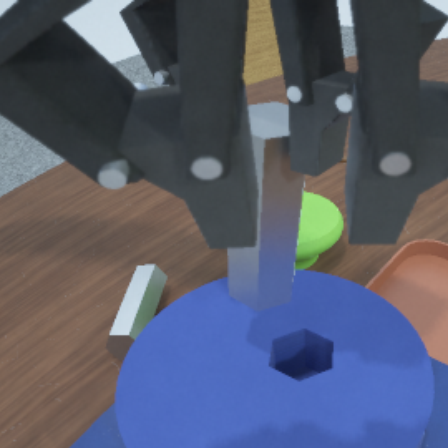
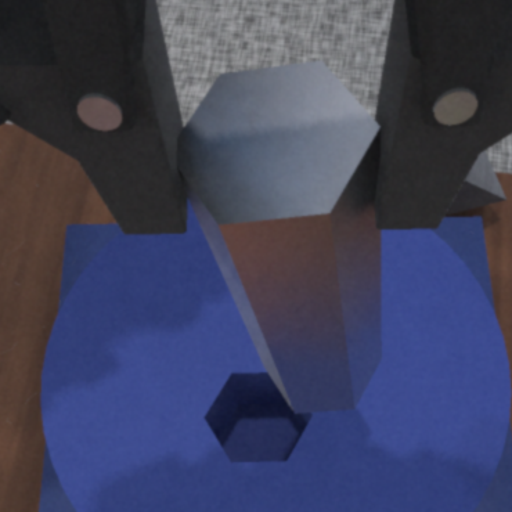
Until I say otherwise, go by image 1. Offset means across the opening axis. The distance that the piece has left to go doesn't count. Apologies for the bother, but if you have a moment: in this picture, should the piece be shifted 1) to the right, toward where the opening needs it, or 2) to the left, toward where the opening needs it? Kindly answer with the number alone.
1
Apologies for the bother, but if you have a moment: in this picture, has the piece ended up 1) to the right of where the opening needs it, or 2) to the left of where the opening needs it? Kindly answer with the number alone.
2
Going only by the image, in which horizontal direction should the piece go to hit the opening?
Rightward
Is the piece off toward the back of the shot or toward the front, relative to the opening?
Toward the back
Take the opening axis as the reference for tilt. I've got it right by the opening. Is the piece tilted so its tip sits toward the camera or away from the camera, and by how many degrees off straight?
Tip away from the camera, 4.9°
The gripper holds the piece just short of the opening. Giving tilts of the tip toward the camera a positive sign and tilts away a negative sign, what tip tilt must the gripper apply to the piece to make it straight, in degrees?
+4.9°
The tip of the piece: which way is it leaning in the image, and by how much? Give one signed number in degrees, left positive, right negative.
6.2°
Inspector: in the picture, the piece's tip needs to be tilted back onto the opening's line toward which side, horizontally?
Right
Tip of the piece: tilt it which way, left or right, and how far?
6.2° to the right
